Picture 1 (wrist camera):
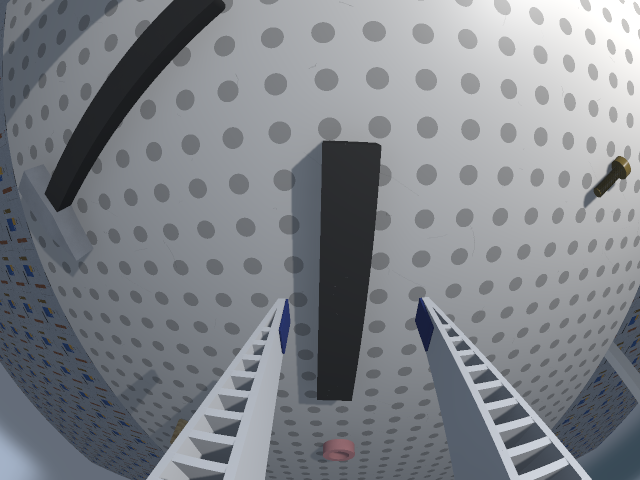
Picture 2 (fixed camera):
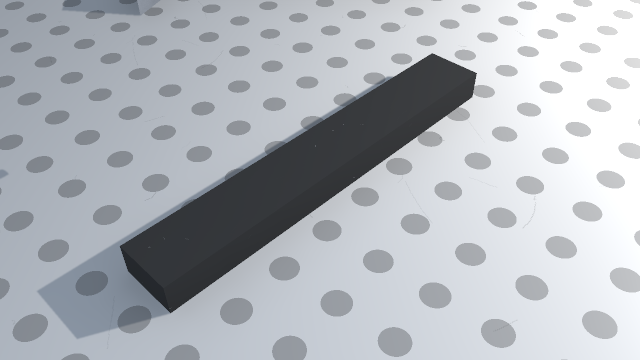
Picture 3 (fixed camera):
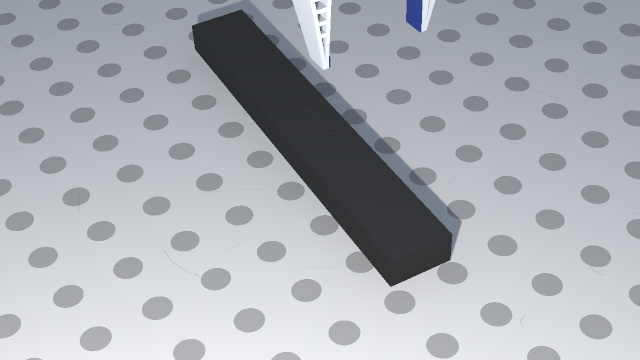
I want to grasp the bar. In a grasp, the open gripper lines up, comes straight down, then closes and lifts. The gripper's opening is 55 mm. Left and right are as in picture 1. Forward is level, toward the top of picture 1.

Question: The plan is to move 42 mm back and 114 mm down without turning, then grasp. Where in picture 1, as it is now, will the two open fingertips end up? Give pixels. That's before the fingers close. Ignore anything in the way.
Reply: (309, 266) and (375, 265)

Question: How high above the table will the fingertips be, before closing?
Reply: 6 mm

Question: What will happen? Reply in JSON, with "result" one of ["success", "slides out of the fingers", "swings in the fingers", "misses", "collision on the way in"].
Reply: {"result": "success"}

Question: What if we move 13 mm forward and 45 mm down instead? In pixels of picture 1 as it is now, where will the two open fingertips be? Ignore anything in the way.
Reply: (299, 240) and (400, 240)

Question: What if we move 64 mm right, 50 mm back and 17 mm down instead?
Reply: (407, 360) and (489, 351)
